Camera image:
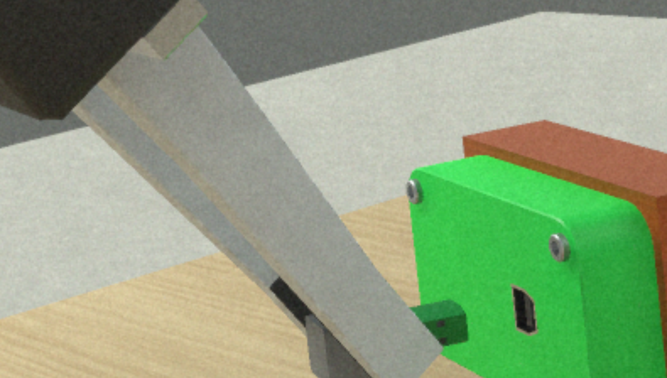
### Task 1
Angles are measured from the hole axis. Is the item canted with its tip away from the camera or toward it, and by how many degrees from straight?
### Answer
Tip toward the camera, 5°
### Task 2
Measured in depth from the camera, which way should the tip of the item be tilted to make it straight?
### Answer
Away from the camera
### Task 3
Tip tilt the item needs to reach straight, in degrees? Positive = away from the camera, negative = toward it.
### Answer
+5°
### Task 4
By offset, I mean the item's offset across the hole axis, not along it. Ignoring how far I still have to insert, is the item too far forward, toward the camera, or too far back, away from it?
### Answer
It's too far back.
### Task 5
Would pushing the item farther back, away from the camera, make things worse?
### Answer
Yes
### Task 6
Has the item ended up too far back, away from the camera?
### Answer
Yes
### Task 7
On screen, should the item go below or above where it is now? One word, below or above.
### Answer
below
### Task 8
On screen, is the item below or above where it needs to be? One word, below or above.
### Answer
above
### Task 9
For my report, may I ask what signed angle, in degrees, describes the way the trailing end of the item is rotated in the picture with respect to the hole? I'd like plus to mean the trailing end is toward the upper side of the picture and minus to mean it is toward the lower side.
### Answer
+2°
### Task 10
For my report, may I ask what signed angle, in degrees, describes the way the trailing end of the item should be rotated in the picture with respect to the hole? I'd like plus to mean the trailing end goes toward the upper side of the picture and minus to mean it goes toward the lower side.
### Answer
-2°
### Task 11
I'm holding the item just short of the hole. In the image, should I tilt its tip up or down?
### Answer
Up
